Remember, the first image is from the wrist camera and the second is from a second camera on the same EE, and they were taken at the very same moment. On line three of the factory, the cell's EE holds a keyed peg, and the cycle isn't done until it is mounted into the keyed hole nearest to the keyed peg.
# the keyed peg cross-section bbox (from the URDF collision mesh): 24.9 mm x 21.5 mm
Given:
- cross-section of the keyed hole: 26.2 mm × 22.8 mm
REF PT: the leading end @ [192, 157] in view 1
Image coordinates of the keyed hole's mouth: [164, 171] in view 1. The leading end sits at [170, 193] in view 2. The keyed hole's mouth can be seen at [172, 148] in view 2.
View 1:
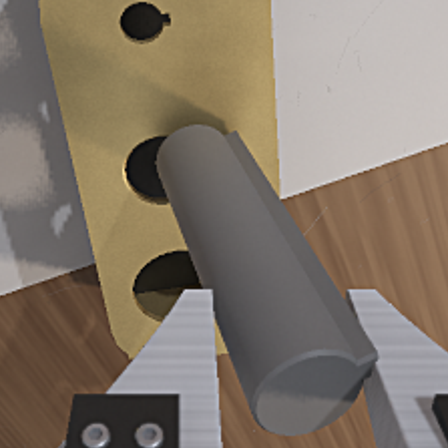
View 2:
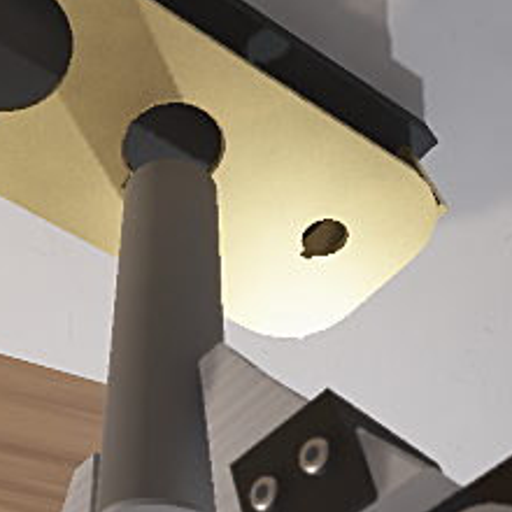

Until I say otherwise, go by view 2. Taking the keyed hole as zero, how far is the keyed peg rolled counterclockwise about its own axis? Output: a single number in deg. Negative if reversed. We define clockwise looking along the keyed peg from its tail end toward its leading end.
13

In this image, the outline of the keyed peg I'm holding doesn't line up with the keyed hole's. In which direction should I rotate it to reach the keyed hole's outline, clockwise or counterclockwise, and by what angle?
Clockwise, 13°.

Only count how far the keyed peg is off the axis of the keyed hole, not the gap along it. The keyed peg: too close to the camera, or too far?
Too far

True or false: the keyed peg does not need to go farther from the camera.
True

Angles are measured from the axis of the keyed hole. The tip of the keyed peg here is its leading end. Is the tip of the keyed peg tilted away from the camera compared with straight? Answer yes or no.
no

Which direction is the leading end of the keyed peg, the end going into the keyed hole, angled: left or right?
right

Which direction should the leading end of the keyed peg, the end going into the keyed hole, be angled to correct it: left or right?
left
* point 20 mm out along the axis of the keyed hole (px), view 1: [170, 212]
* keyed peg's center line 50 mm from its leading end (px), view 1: [249, 272]
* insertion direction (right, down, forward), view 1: [-0.11, -0.48, 0.87]
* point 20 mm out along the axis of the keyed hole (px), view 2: [179, 196]
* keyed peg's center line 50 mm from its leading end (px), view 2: [166, 364]
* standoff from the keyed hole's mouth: 3.5 mm
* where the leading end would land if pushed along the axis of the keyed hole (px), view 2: [169, 185]
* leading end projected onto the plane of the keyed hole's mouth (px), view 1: [191, 150]
